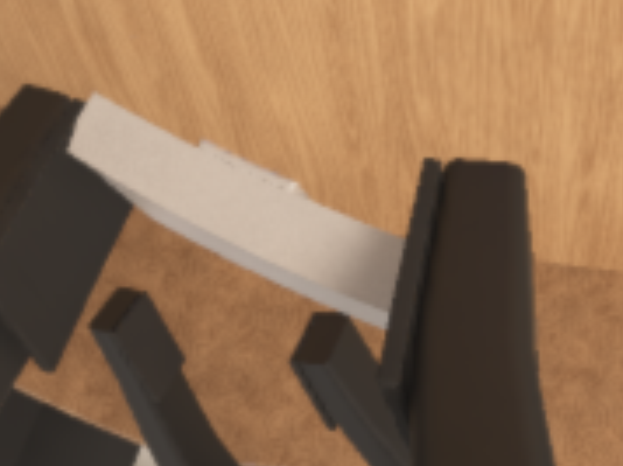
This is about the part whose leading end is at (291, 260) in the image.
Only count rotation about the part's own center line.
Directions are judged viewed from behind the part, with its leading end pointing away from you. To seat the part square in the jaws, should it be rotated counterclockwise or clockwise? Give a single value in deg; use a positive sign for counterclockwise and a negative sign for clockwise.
15

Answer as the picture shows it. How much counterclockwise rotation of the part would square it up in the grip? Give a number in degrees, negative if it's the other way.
15

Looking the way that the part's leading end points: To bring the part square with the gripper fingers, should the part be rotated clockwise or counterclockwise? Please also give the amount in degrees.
counterclockwise, 15 deg

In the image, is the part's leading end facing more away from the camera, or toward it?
away
